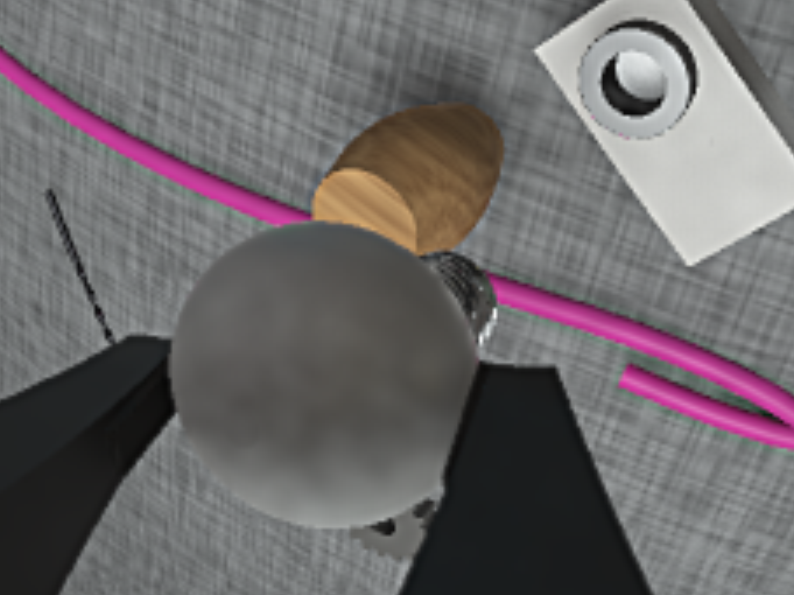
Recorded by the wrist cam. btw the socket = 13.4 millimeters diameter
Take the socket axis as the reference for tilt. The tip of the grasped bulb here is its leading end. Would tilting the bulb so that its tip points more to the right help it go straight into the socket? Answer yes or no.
yes
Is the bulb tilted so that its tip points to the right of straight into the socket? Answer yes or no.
no
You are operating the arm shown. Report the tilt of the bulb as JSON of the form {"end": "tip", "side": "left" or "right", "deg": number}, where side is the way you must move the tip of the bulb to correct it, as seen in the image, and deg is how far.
{"end": "tip", "side": "right", "deg": 2}
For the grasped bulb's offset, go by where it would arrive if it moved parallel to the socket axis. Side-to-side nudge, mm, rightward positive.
-1.1 mm
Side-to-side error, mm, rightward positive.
1.1 mm
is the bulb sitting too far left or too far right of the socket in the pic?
too far right
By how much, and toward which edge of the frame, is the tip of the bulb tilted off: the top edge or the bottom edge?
14° toward the bottom edge
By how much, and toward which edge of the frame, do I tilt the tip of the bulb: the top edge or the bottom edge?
14° toward the top edge
